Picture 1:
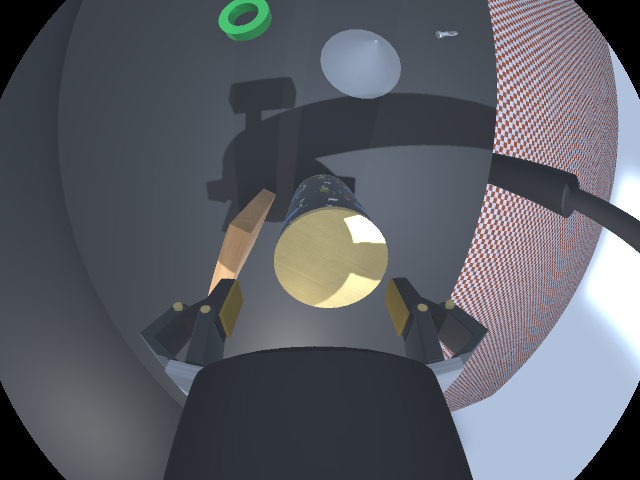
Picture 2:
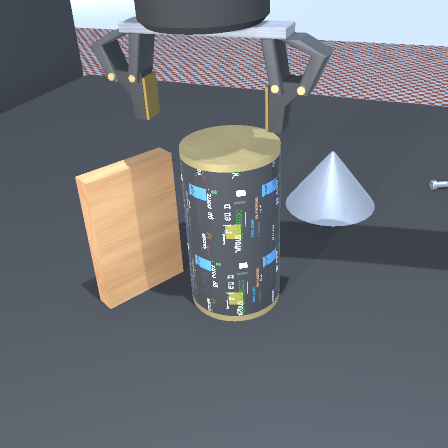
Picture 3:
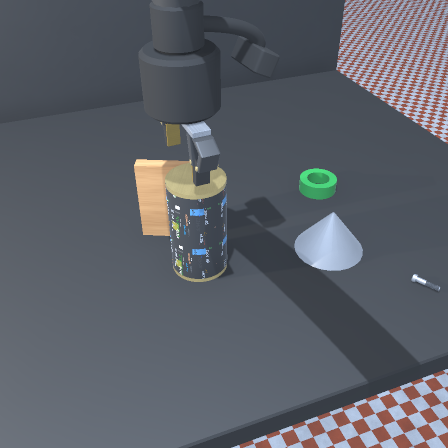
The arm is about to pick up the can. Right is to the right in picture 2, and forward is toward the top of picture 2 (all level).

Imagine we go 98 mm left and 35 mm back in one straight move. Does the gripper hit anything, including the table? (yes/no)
no
